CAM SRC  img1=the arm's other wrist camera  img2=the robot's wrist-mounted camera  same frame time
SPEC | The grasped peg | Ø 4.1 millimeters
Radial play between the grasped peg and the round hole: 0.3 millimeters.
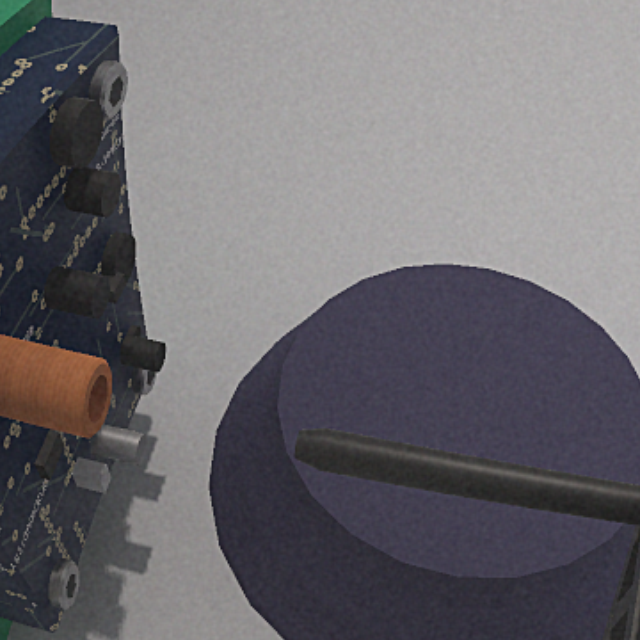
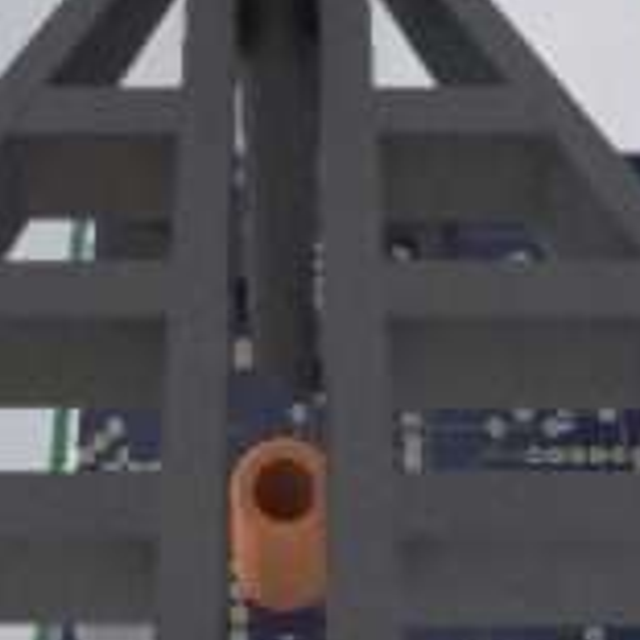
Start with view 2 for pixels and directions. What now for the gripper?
It's lined up and straight, so guide it straight in.
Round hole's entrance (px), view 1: x=98, y=398
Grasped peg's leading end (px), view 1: x=297, y=444
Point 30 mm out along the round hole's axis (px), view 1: x=386, y=461
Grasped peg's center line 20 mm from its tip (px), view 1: x=501, y=482
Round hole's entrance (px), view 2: x=284, y=490
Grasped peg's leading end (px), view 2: x=282, y=365
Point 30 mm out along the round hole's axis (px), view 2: x=286, y=298
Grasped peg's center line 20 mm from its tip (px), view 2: x=280, y=205
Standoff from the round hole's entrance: 21 mm
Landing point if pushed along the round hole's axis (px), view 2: x=282, y=493
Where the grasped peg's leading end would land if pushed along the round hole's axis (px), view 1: x=97, y=399
